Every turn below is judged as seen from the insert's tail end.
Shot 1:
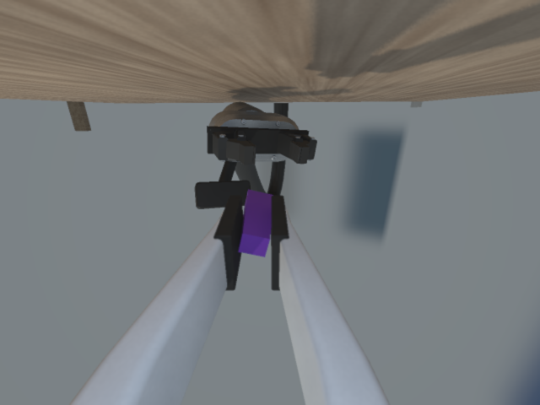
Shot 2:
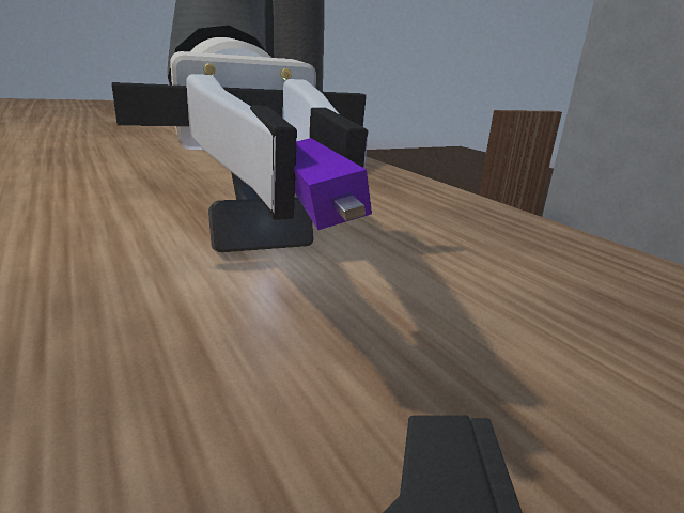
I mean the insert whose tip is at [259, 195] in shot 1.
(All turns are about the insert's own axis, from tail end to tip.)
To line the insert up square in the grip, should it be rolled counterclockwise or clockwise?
counterclockwise
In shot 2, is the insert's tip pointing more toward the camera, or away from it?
toward
